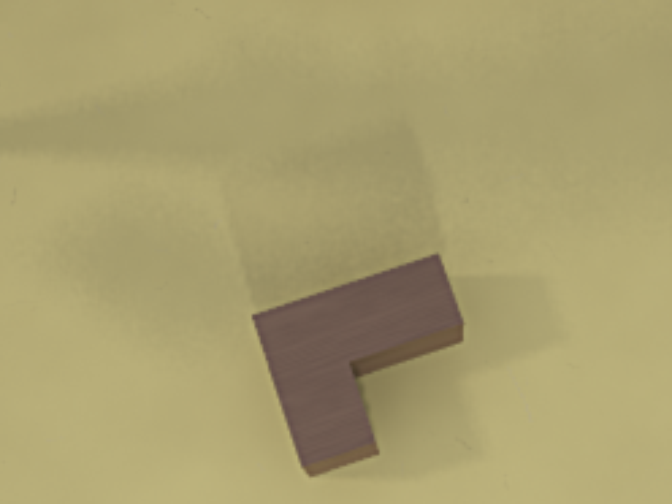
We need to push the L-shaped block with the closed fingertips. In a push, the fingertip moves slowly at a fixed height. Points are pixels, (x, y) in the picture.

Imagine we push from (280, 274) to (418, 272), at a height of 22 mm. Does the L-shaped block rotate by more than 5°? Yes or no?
Yes
